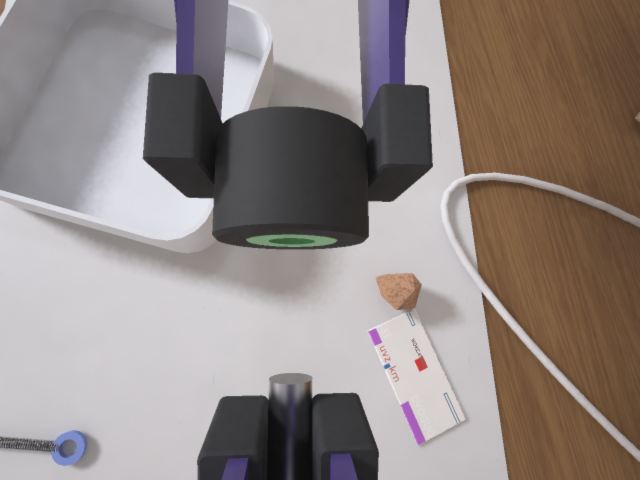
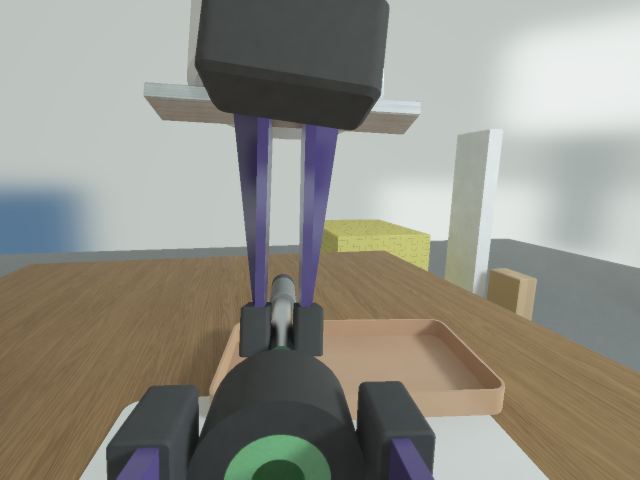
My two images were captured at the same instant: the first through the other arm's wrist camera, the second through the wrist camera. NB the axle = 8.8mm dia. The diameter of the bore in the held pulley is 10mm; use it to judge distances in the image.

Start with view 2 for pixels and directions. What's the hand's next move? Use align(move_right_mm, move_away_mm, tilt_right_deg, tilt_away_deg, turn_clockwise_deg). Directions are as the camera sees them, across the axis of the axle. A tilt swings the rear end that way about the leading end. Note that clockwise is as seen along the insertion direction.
align(0.0, 0.0, 0, 0, 0)
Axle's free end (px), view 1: (290, 378)
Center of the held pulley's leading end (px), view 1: (292, 241)
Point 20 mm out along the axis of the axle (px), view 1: (291, 278)
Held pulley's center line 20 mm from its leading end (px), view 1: (292, 151)
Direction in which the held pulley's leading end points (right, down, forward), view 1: [0.00, 0.99, -0.14]
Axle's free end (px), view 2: (281, 358)
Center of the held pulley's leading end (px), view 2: (279, 411)
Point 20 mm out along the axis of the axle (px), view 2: (280, 393)
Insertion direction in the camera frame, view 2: [-0.10, -0.12, 0.99]
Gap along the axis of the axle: 27.8 mm
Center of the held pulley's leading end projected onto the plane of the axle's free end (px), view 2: (281, 358)
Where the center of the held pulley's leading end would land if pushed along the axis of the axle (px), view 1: (290, 378)
